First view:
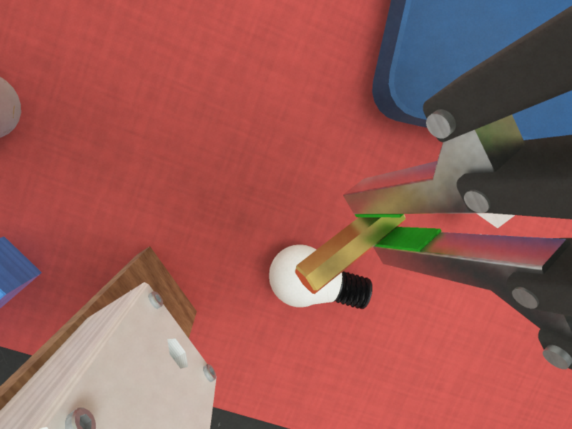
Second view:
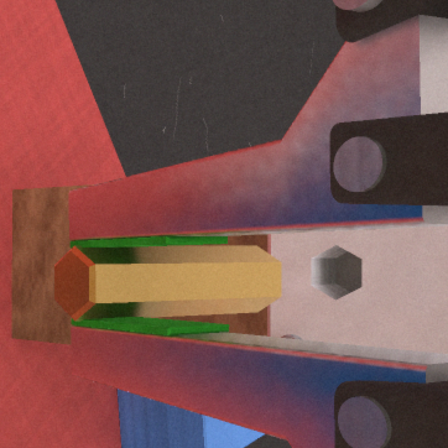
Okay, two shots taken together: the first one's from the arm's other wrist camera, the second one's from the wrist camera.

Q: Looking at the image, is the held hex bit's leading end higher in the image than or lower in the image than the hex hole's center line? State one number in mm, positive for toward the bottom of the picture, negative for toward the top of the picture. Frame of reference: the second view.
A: 0.4
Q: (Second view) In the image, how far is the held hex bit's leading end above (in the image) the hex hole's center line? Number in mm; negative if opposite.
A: -0.4
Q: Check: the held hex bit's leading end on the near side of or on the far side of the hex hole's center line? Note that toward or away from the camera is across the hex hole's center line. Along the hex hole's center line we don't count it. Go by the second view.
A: near side
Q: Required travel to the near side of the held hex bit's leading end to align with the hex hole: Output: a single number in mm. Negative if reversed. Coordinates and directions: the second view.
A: -4.8
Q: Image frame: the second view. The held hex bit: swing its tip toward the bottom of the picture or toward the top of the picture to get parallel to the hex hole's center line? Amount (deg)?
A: 1° up
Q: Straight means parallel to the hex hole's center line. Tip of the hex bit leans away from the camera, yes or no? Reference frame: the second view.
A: No
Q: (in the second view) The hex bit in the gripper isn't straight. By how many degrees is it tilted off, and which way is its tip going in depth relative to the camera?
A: 16°, tip toward the camera
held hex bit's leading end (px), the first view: (304,281)
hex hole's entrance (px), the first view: (177,353)
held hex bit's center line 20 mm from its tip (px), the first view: (357,238)
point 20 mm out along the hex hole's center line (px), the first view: (237,315)
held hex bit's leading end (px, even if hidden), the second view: (260,278)
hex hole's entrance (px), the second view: (336,272)
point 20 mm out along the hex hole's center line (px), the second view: (289,274)
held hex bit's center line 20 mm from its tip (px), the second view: (156,281)
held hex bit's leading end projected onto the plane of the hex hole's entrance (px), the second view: (363,273)
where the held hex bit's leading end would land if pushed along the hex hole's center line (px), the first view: (174,362)
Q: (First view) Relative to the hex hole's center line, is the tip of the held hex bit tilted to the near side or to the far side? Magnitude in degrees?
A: 15° to the near side
